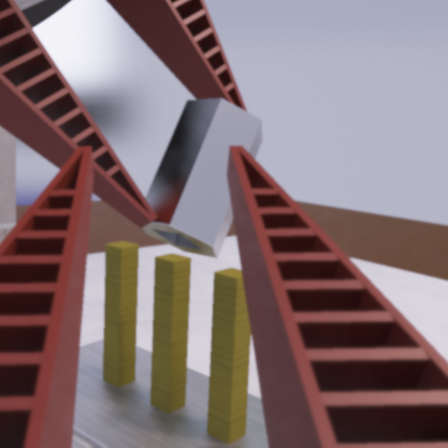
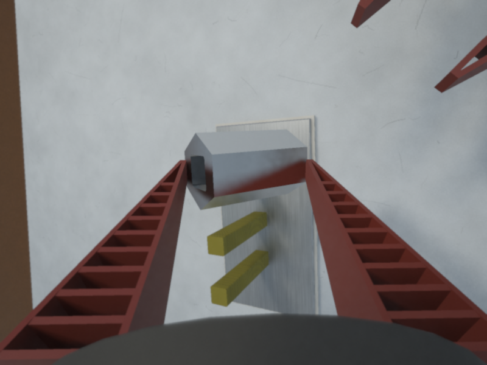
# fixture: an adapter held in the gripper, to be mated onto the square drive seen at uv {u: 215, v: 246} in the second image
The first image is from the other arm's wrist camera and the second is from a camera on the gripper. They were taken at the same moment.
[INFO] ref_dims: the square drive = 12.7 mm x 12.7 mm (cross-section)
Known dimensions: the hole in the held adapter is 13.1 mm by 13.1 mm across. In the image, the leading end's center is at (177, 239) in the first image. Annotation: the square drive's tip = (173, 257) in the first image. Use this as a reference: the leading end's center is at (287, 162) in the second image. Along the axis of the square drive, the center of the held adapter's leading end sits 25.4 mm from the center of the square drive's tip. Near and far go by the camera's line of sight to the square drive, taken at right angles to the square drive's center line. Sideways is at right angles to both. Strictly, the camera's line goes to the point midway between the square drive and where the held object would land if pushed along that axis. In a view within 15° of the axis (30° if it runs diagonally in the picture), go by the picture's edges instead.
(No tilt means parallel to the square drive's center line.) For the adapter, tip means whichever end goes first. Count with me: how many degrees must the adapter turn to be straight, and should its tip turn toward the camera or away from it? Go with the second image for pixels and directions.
28.1 degrees, away from the camera.
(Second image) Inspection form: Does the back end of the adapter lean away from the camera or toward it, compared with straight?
The back end leans 28.1° away from the camera.
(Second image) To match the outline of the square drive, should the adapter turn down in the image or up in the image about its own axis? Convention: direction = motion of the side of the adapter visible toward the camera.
Up
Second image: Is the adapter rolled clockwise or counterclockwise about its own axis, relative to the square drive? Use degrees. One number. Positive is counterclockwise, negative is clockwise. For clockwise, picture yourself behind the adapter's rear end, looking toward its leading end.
-2.6
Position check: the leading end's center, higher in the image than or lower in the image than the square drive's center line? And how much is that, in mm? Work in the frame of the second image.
Higher, 23.2 mm
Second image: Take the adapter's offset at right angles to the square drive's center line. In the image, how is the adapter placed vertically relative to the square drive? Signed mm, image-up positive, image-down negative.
+23.2 mm
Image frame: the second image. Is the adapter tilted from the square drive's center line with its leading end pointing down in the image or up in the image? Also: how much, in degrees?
Down, 12.7 degrees
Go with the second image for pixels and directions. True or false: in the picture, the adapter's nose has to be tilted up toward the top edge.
True
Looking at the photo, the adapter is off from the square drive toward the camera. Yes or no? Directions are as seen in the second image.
Yes
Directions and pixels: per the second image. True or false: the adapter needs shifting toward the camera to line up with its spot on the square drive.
False
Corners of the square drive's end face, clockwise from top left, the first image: (153, 256), (172, 253), (192, 257), (173, 262)
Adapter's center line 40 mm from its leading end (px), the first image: (220, 132)
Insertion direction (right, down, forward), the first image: [-0.03, 0.99, 0.12]
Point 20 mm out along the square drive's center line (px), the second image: (197, 257)
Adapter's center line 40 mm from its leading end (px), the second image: (209, 171)
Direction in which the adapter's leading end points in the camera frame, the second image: [0.85, -0.12, 0.52]
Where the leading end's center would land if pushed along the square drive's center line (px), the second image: (302, 158)
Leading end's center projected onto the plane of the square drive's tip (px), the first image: (174, 316)
